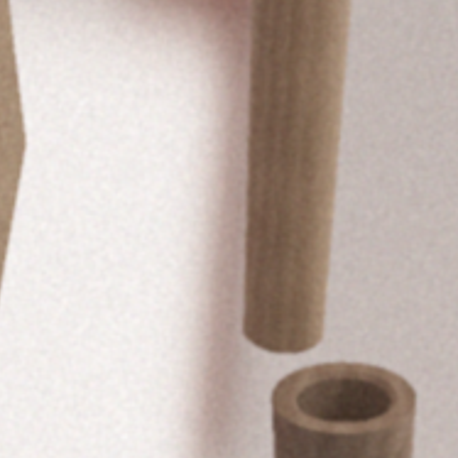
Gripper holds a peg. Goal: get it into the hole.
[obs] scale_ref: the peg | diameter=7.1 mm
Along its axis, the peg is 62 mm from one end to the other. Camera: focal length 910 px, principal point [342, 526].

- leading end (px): [283, 339]
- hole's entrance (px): [343, 395]
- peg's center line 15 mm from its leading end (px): [292, 162]
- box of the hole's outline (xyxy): [296, 372, 391, 419]
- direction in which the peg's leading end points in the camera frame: [-0.09, 0.80, 0.59]
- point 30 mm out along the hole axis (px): [348, 19]
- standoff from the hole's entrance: 5 mm
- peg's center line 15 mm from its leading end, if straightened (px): [277, 162]
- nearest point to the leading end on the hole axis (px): [344, 344]
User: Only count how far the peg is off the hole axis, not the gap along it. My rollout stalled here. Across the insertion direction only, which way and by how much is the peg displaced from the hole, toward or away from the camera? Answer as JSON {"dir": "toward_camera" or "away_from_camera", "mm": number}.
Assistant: {"dir": "away_from_camera", "mm": 1}
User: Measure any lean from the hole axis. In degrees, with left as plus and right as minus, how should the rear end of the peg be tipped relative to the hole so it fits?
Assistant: +4.6°
